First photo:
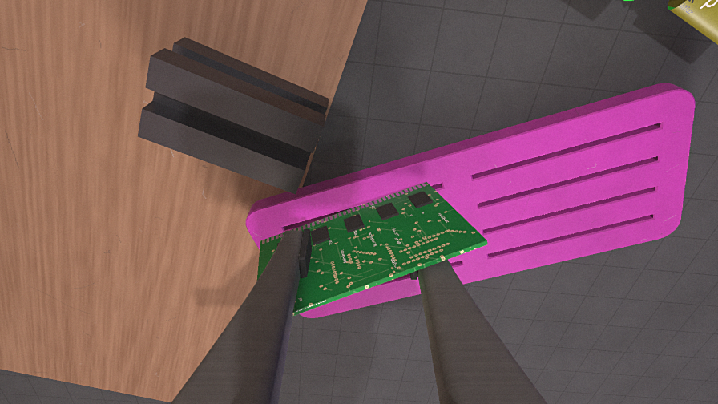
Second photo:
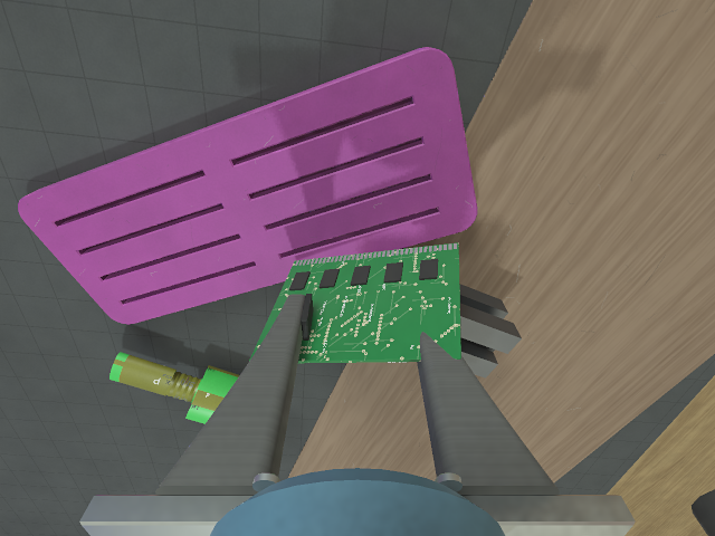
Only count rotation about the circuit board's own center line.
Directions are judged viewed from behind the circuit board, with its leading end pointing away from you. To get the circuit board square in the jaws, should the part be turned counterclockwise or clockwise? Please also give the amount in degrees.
17° clockwise
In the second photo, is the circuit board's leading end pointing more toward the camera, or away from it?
away
